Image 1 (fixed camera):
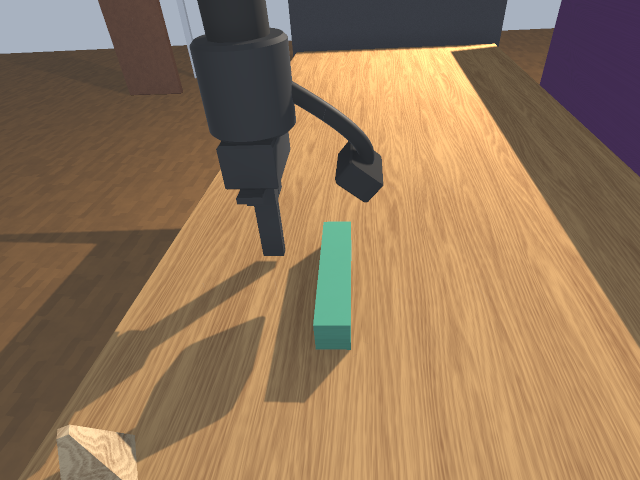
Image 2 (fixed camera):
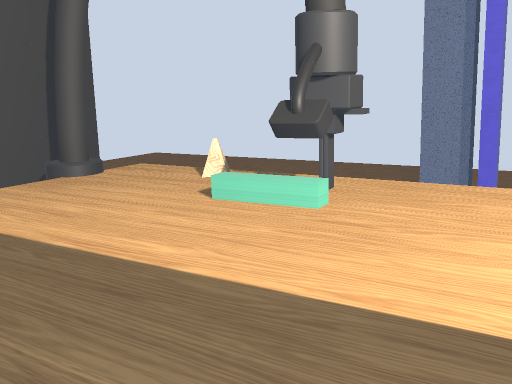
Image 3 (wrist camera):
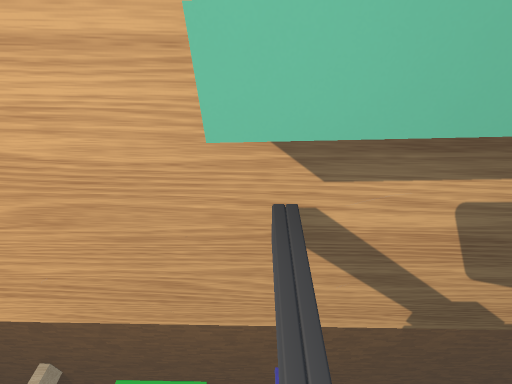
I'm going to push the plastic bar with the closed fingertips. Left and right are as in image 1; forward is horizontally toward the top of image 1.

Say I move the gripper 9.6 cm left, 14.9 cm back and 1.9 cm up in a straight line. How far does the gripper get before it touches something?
All the way
